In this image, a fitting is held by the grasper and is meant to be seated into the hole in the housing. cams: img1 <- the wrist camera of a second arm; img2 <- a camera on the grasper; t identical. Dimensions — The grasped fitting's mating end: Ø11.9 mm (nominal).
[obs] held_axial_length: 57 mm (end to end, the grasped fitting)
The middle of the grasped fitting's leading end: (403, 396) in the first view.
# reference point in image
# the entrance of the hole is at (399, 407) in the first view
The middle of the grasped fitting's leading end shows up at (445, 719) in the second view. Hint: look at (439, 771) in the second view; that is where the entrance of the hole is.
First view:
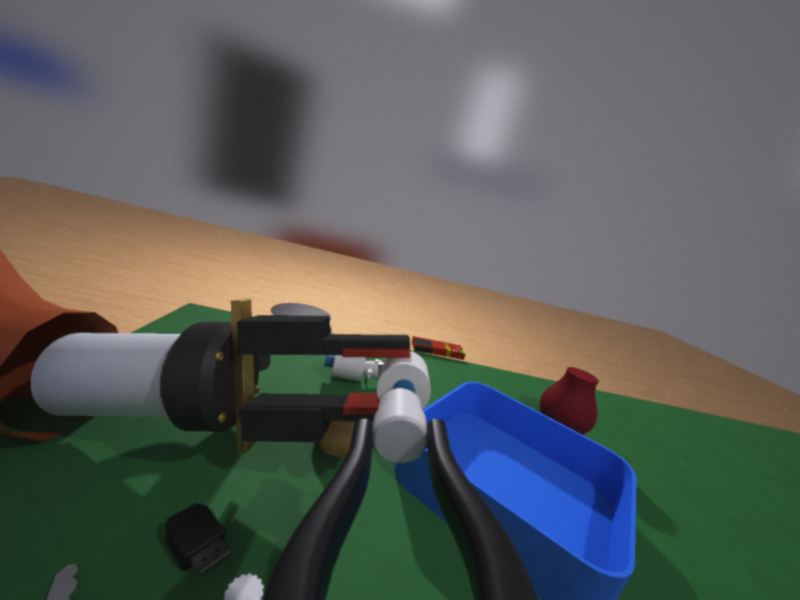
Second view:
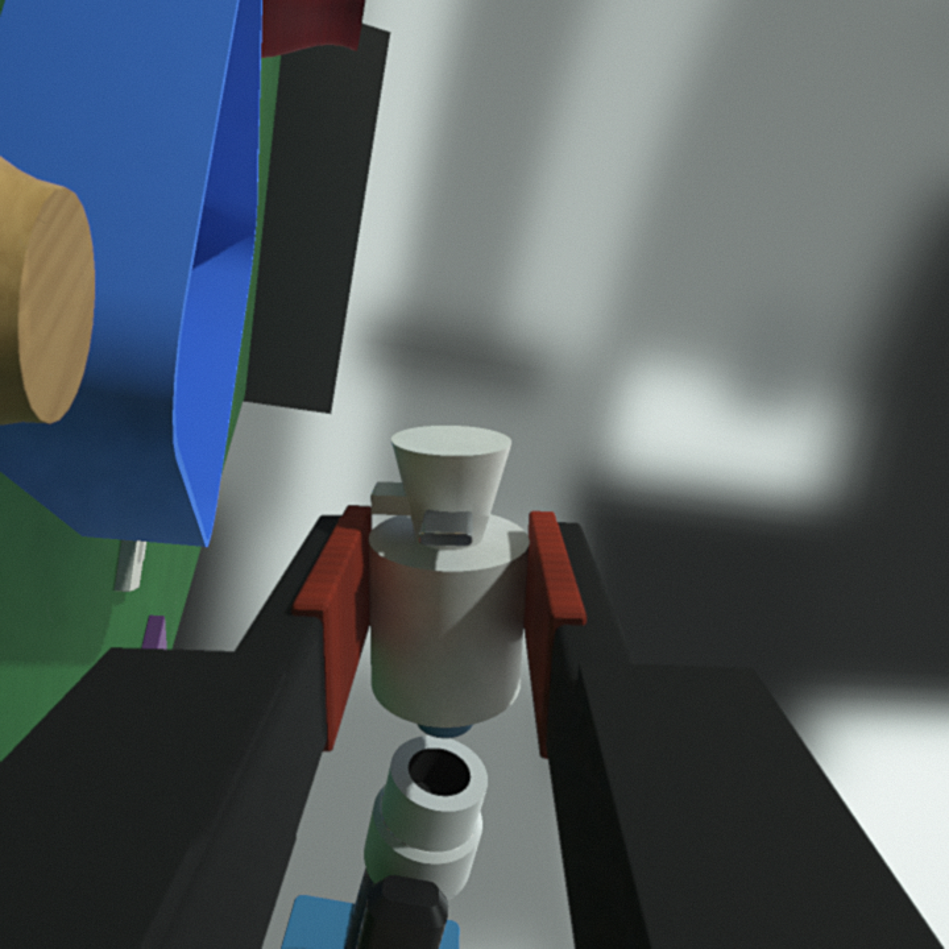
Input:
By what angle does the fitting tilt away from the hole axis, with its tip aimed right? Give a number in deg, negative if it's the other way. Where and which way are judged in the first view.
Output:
-1
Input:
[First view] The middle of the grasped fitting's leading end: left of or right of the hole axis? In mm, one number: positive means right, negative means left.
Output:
1.8
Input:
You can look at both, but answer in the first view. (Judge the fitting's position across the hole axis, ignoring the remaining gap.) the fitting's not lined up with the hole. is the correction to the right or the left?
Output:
to the left
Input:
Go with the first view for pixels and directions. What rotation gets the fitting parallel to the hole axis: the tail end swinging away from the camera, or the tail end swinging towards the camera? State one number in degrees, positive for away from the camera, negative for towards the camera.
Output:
-11
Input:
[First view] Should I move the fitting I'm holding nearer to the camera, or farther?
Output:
I should move it nearer.
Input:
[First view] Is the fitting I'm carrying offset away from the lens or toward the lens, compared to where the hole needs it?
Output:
It's offset away from the lens.
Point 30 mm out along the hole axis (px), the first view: (399, 375)
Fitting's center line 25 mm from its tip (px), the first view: (404, 380)
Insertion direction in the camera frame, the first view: [0.00, 0.27, -0.96]
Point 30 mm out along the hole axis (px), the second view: (472, 644)
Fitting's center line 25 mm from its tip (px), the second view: (447, 605)
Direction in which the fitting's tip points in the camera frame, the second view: [-0.03, 0.95, 0.30]
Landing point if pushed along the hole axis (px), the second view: (433, 763)
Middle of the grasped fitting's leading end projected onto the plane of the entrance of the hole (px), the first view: (403, 409)
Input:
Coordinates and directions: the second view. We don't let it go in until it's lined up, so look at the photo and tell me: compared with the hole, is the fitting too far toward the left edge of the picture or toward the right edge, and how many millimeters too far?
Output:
Toward the left edge, 1.5 mm
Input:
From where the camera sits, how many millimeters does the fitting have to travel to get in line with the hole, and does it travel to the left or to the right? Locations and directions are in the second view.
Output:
1.5 mm, to the right
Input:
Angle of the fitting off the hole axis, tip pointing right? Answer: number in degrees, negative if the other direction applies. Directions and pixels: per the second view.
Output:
11
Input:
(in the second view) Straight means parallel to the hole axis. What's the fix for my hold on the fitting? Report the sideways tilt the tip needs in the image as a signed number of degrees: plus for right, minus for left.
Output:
-11°
